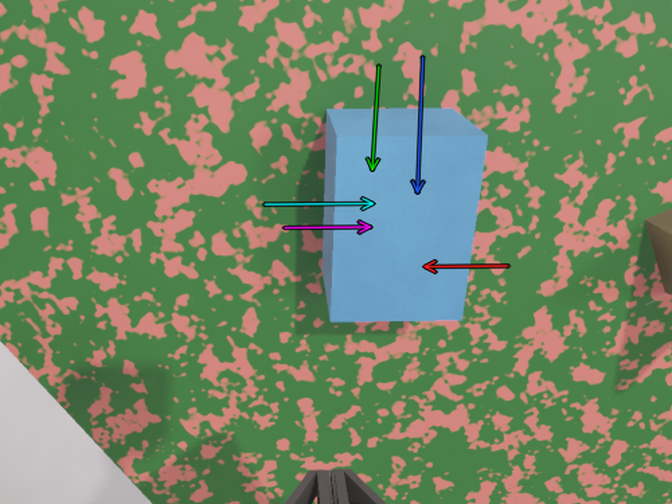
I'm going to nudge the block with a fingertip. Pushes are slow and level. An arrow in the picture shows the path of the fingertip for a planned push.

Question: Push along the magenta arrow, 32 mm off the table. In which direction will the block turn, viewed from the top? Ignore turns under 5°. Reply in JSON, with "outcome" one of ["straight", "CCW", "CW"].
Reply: {"outcome": "straight"}
